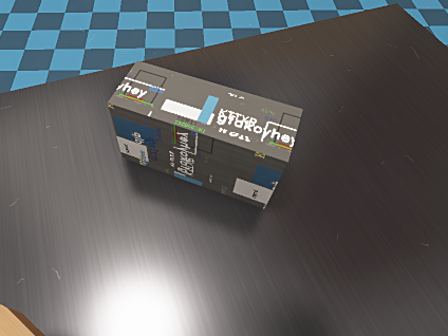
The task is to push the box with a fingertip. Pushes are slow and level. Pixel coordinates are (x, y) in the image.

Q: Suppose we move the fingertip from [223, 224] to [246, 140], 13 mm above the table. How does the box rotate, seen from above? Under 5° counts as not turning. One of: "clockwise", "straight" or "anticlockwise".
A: anticlockwise
